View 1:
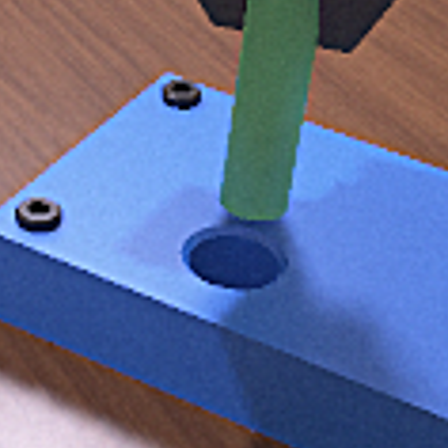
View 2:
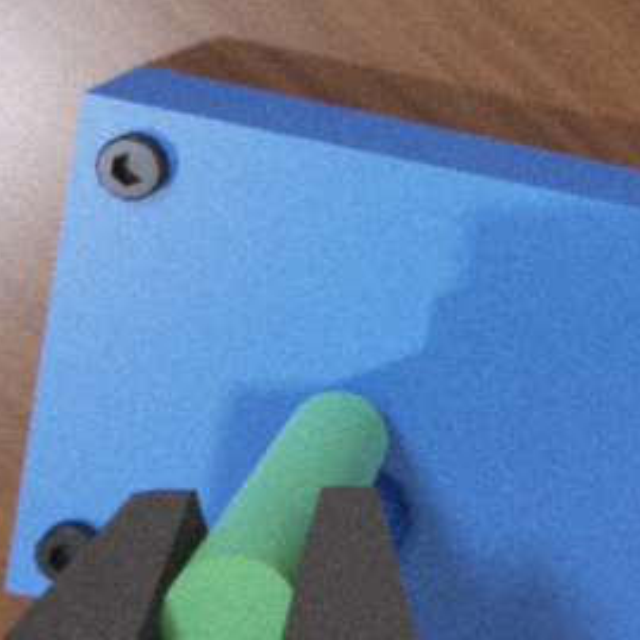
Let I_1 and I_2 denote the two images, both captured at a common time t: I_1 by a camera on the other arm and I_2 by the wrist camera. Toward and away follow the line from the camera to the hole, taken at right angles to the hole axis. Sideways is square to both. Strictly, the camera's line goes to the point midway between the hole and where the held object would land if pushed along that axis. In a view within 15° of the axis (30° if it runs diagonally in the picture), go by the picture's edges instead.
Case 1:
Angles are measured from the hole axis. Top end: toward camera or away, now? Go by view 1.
away
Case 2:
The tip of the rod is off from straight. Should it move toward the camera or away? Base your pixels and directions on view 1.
away
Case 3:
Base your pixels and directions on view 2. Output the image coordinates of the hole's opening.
[347, 522]
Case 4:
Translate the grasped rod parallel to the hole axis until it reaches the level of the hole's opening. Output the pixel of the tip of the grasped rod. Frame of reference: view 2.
[342, 429]
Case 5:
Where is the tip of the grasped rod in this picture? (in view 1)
[253, 202]
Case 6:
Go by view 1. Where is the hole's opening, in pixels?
[234, 256]
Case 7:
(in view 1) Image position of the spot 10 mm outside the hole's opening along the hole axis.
[243, 191]
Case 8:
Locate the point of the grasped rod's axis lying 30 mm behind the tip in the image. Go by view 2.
[243, 599]
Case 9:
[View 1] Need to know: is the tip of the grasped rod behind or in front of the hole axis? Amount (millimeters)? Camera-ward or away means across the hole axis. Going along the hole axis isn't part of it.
behind, 9.3 mm
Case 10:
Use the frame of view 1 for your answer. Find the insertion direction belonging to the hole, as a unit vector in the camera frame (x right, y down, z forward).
[-0.10, 0.79, 0.60]
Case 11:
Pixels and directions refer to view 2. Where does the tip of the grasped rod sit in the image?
[336, 440]
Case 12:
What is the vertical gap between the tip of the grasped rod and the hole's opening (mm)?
2.3 mm
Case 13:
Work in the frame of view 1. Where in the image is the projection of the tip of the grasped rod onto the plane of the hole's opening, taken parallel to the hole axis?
[251, 216]
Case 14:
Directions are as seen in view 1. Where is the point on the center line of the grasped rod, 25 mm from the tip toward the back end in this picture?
[281, 27]
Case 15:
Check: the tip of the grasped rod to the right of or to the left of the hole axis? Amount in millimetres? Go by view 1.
right, 1.5 mm
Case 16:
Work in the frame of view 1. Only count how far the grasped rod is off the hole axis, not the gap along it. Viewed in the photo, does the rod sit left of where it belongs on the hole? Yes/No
No
